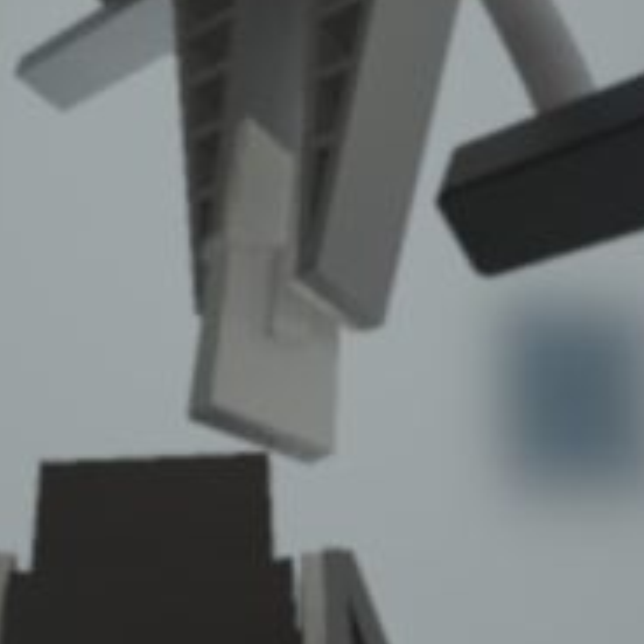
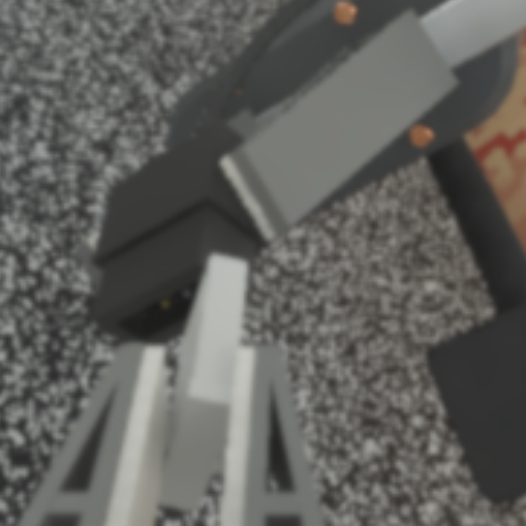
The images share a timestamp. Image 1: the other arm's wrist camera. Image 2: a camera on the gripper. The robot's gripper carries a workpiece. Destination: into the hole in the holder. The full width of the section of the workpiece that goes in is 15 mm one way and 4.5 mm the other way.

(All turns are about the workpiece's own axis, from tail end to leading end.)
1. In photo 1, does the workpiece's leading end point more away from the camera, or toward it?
toward

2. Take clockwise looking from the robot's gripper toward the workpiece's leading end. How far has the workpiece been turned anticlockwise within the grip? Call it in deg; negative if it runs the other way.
-17

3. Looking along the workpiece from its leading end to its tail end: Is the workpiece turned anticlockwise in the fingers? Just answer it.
yes
